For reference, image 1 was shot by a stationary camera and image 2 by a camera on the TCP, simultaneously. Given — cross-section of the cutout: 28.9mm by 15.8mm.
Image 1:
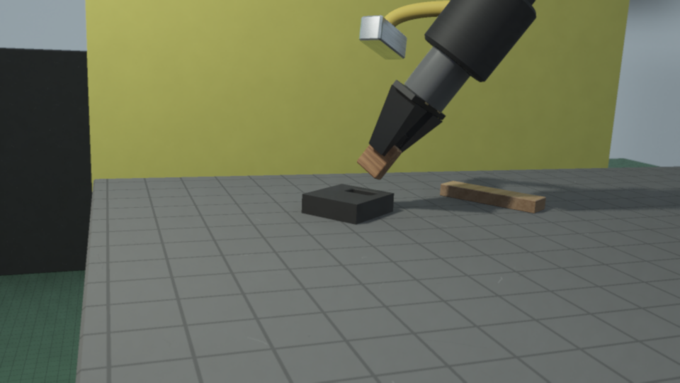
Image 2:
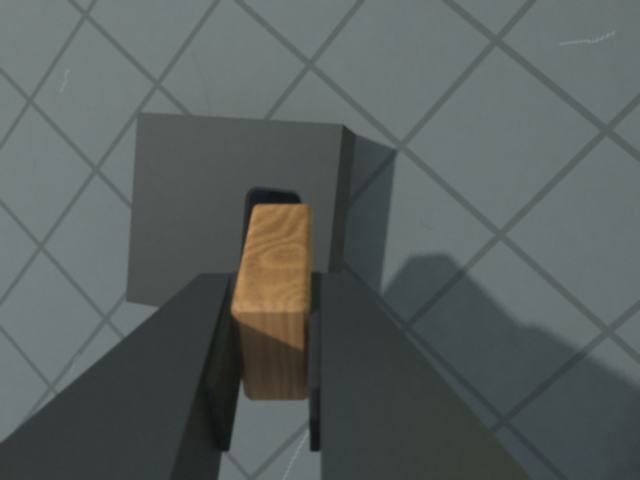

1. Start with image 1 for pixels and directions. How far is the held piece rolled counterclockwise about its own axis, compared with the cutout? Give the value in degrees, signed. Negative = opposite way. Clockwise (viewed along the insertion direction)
1.5
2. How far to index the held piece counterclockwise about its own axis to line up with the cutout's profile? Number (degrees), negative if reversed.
-1.5
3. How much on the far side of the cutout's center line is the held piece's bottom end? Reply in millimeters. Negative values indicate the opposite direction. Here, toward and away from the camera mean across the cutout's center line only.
9.8
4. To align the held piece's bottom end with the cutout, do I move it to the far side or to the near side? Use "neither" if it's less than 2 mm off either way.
Near side
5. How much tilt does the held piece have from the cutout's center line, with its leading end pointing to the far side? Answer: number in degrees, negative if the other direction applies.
1.3
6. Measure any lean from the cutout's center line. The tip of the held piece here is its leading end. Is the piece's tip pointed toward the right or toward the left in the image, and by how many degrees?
Toward the left, 34.7°
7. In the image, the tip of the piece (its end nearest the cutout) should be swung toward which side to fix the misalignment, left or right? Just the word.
right
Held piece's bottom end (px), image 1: (368, 171)
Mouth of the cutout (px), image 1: (361, 191)
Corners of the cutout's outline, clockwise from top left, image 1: (344, 190), (353, 188), (379, 192), (370, 195)
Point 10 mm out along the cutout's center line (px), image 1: (362, 181)
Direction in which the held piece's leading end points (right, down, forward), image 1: [-0.60, 0.77, 0.21]
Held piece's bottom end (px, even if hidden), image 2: (285, 248)
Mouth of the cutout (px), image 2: (269, 241)
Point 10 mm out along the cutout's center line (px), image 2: (256, 244)
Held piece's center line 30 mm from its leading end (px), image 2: (275, 342)
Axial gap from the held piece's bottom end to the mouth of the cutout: 18.0 mm
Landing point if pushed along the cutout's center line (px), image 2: (307, 243)
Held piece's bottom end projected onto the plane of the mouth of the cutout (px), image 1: (367, 190)
